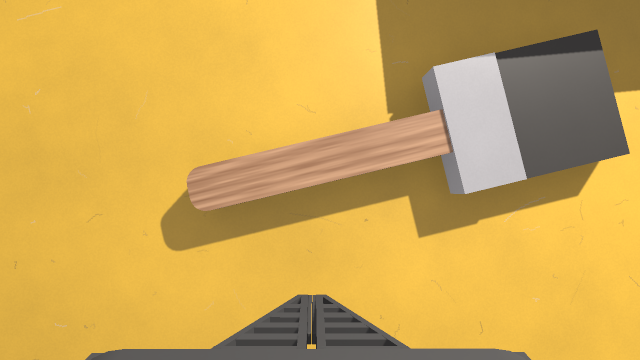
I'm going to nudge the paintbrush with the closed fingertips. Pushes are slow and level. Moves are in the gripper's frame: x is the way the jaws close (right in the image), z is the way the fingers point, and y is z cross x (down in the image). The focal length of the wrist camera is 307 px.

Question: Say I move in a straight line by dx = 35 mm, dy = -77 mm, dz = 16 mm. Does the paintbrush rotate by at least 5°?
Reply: Yes
